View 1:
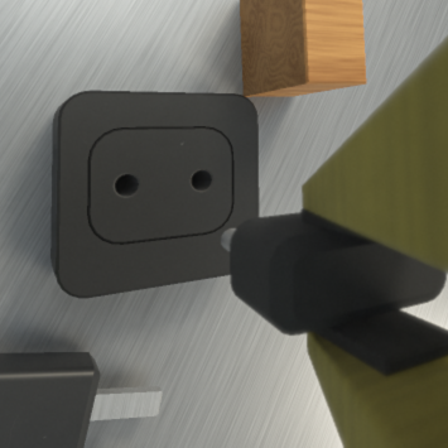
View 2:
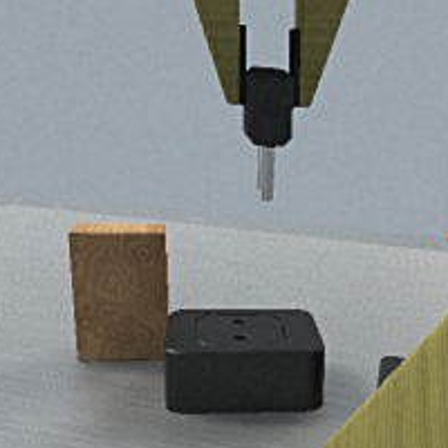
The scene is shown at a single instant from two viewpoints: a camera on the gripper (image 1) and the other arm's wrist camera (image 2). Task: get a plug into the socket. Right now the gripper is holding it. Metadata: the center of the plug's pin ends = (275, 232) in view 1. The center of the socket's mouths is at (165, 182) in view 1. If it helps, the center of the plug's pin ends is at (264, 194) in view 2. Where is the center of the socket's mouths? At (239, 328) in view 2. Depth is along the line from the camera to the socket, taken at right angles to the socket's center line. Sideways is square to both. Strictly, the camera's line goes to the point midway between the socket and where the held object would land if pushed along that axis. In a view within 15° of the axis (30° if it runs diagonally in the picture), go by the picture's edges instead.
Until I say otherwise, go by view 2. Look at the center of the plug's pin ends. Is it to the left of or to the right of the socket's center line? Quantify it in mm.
Right, 8.4 mm
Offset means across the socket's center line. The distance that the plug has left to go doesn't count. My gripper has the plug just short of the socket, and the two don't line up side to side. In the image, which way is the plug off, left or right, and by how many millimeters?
Right, 8.4 mm
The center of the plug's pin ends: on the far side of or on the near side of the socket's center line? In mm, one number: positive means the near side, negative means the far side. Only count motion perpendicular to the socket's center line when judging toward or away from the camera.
-12.9
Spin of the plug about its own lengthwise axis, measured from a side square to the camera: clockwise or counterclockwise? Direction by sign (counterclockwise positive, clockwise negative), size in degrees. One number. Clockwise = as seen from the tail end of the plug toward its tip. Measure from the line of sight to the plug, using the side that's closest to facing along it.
5
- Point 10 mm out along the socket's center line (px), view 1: (175, 185)
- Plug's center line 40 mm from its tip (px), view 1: (374, 274)
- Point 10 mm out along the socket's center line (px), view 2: (239, 300)
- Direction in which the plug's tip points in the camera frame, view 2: [-0.08, 0.93, 0.36]
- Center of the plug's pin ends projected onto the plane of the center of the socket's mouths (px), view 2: (264, 318)
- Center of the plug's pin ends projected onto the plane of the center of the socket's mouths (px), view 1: (213, 212)
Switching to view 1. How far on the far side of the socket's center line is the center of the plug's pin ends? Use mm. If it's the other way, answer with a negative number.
14.9
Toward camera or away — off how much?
14.9 mm away from the camera.
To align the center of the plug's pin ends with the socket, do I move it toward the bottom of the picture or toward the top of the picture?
Up
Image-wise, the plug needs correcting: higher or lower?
Higher
